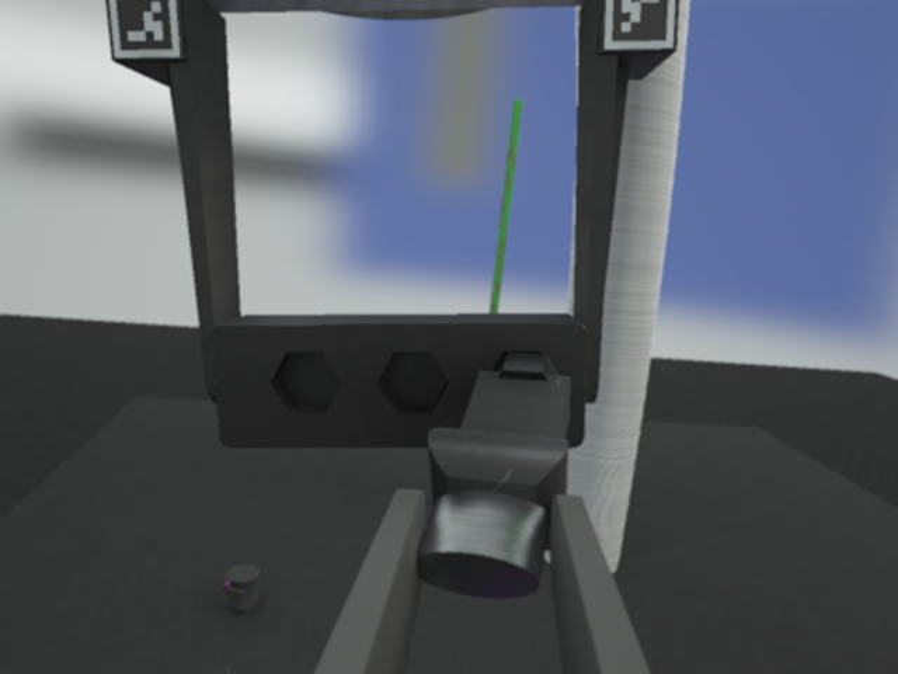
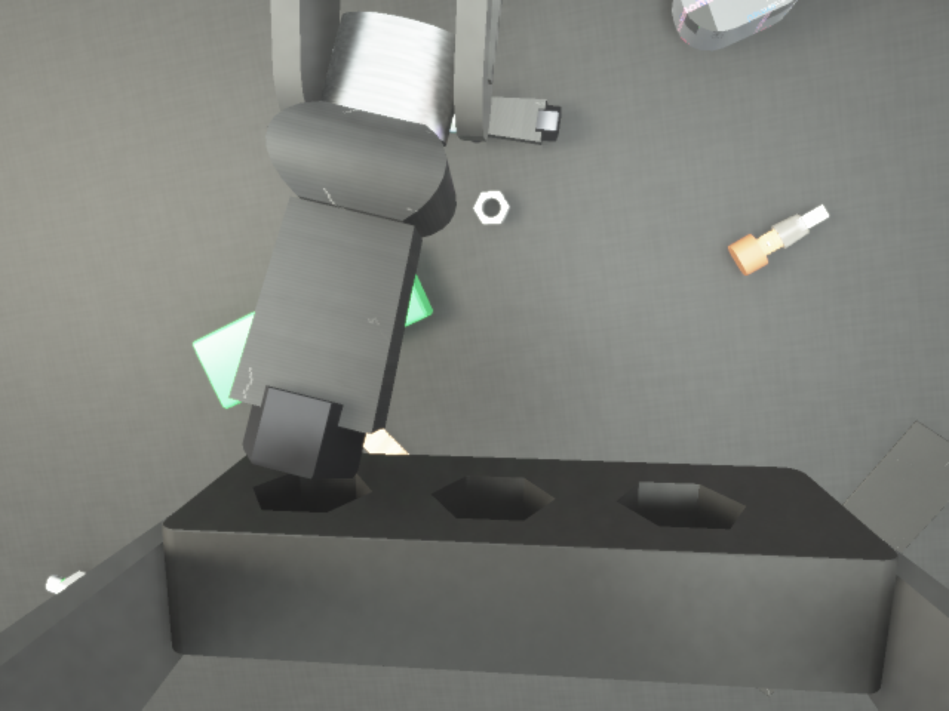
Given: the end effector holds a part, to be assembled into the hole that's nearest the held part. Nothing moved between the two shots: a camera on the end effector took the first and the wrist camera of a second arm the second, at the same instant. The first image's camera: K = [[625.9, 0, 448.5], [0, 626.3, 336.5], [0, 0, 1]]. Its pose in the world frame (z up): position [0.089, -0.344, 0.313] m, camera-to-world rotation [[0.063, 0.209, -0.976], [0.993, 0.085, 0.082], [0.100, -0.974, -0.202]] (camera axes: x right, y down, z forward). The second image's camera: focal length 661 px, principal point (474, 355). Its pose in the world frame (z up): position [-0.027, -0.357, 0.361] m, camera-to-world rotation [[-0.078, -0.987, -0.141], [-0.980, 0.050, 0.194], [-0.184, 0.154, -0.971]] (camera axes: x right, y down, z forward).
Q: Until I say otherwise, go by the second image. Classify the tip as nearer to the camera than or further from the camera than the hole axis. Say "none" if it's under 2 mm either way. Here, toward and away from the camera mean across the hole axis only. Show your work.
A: The second image: tip at (298, 464), hole at (311, 489)
The first image: tip at (528, 380), hole at (521, 382)
Let g be the gap along the axis, d the offset away from the second image's camera, and s the offset to the right in the second image
s ≈ -1.8 mm
In the second image it looks 3.8 mm out along the axis: 0.93 g + 0.37 d = 3.8
In the first image it looks 0.2 mm out along the axis: 0.26 g + 0.97 d = 0.2
Solving: g = 4.5 mm, d = -1.0 mm
Answer: none
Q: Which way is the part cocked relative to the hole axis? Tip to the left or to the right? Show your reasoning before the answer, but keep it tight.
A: Tip at (298, 464)
50 mm back along its center line: (381, 131)
If it were straight, that would be at (282, 100)
The difference has a component of 100.7 px to the right
At about 7.38 px/mm, that's 100.7 / 7.38 = 13.6 mm
Its rear end leans asin(13.6 / 50) = 16° that way, so its tip points to the left
Answer: left
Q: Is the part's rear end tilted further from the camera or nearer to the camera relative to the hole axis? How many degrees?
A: 8° further
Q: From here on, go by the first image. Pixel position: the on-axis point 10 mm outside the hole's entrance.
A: (524, 393)
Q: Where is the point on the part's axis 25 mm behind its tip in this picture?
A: (513, 434)
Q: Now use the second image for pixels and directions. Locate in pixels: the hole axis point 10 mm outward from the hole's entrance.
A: (309, 424)
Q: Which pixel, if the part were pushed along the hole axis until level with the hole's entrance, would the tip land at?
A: (299, 493)
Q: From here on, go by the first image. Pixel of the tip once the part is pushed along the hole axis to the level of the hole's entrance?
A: (526, 376)
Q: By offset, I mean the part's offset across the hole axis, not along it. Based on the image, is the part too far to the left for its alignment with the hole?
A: No
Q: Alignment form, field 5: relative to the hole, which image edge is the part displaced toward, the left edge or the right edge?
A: Right edge
